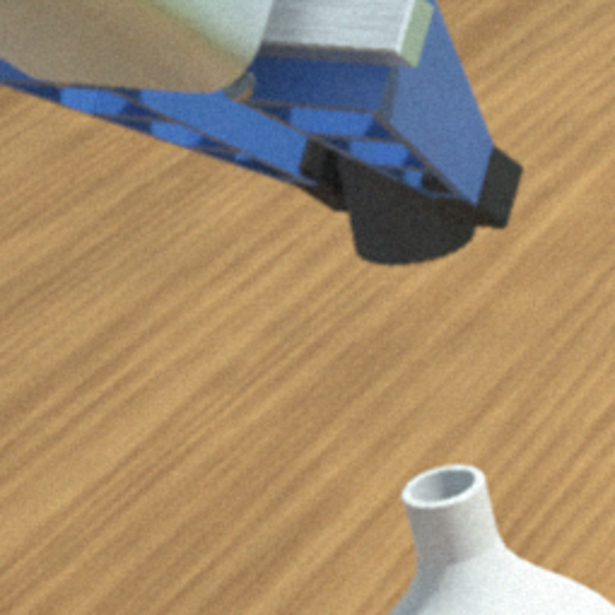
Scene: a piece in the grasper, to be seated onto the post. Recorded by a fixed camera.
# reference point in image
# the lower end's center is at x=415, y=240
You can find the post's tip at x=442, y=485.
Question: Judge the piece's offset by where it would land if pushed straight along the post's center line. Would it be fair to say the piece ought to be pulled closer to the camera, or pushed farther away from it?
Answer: pulled

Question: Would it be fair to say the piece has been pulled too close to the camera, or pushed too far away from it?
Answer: pushed

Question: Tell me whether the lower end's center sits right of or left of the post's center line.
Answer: right

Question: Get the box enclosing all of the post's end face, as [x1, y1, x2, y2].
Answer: [401, 465, 483, 506]

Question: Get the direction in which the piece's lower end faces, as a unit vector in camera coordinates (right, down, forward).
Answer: [0.12, 0.92, 0.38]

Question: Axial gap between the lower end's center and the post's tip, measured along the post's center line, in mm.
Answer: 44.6 mm

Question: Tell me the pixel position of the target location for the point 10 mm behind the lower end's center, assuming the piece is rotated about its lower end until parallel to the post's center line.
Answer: x=403, y=188

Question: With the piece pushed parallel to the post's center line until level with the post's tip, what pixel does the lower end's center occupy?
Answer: x=469, y=462
